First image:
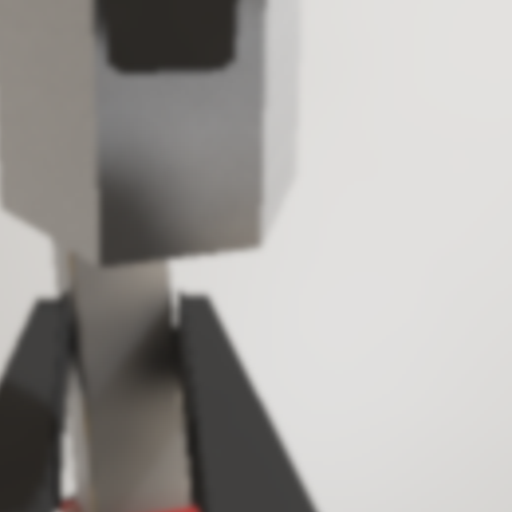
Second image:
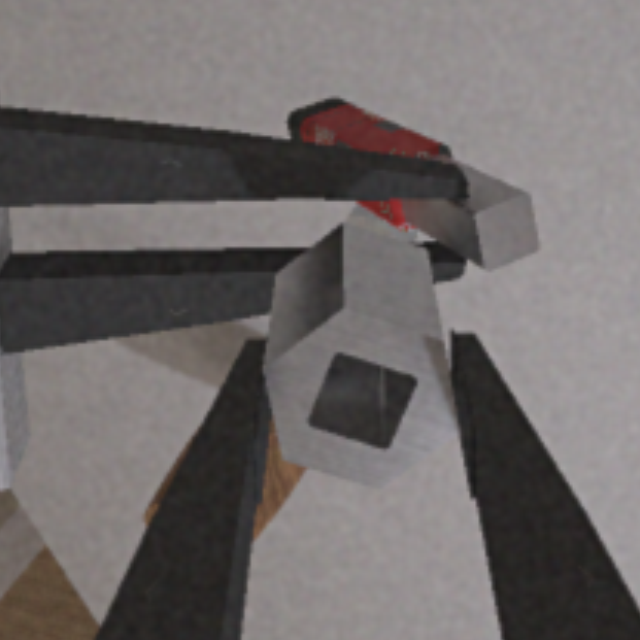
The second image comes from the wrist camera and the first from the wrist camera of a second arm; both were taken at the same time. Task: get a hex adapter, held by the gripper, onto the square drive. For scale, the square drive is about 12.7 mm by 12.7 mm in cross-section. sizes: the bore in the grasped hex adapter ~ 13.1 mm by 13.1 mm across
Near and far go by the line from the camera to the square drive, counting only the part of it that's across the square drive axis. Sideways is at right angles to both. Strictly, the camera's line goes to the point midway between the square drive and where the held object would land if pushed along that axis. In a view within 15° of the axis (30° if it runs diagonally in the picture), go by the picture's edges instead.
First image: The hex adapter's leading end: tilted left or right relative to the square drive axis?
Left
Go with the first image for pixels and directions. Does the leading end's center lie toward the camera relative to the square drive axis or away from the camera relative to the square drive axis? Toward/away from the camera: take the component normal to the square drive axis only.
Toward
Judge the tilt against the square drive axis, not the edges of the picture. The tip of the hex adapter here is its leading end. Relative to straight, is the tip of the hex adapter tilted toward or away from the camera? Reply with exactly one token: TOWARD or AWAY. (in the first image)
AWAY
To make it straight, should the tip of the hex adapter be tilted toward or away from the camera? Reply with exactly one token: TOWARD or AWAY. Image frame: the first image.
TOWARD
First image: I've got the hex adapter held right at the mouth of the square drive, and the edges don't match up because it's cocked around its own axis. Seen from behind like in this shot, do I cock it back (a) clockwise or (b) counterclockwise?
b
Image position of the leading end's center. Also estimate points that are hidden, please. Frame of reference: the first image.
(151, 194)
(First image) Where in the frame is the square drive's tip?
(107, 225)
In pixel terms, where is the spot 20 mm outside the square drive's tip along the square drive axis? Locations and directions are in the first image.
(91, 67)
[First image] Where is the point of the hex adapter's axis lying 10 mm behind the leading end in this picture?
(150, 104)
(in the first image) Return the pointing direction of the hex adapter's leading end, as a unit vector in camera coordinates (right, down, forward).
[0.01, 0.94, 0.34]
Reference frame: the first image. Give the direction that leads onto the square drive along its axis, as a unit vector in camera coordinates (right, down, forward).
[0.10, 0.99, -0.07]
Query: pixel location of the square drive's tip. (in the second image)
(508, 232)
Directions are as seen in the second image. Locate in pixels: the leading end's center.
(358, 300)
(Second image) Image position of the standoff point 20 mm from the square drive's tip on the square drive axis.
(569, 264)
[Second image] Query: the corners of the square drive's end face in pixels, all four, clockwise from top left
(474, 213), (530, 191), (540, 250), (485, 273)
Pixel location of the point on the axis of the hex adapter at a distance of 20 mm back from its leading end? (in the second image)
(360, 357)
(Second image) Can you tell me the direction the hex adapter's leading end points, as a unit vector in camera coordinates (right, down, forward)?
[-0.01, -0.30, 0.96]
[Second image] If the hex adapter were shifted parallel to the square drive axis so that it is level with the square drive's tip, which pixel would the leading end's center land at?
(345, 289)
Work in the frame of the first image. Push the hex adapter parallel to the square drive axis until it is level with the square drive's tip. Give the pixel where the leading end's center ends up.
(157, 253)
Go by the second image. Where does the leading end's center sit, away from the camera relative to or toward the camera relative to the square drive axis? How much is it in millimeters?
Toward, 23.7 mm
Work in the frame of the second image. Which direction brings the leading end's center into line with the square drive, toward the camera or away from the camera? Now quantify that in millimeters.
Away, 23.7 mm
